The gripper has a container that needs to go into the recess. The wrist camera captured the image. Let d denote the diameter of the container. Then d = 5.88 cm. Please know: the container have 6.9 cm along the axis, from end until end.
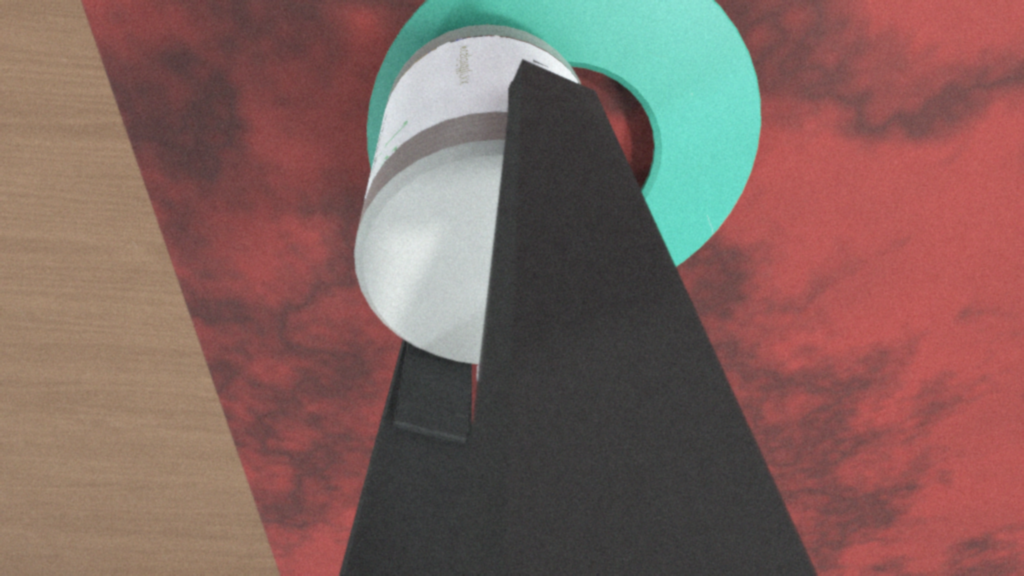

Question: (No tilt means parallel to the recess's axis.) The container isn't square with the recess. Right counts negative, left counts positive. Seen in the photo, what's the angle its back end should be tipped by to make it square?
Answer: 3°
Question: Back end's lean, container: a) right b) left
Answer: a
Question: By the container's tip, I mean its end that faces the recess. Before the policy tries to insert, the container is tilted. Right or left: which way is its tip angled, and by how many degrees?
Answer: Left, 3 degrees
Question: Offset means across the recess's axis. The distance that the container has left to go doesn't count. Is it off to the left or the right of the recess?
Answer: left
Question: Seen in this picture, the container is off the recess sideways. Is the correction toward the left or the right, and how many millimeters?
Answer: Toward the right, 21.7 mm
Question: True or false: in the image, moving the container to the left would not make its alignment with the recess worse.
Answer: False
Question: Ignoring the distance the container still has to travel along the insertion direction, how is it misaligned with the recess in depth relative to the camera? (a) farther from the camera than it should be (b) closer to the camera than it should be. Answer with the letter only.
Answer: b
